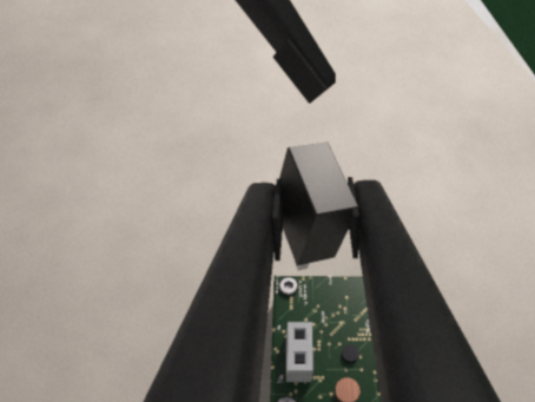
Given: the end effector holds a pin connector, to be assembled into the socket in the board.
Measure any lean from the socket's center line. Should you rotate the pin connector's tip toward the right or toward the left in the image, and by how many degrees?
Toward the right, 9°

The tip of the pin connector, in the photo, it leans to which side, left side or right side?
left

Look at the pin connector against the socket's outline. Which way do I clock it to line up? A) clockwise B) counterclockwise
A

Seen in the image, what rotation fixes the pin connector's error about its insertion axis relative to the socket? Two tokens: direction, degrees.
clockwise 19

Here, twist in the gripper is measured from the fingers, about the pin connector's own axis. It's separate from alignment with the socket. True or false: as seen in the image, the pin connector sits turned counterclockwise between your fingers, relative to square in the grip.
True

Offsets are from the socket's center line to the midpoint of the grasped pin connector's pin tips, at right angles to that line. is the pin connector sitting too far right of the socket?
no
